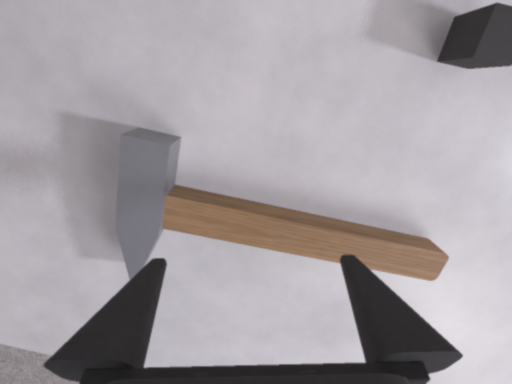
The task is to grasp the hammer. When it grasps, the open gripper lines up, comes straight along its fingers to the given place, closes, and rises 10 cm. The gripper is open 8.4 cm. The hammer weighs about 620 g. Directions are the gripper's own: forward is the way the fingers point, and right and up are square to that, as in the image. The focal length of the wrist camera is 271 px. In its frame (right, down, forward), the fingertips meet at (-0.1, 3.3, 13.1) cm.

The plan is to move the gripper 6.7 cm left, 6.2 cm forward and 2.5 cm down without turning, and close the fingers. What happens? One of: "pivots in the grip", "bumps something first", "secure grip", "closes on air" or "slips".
bumps something first

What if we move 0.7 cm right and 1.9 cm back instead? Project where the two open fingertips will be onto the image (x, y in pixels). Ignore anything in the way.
(173, 299) and (368, 295)

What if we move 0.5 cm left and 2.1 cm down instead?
(165, 284) and (323, 281)

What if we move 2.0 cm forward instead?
(174, 229) and (330, 226)
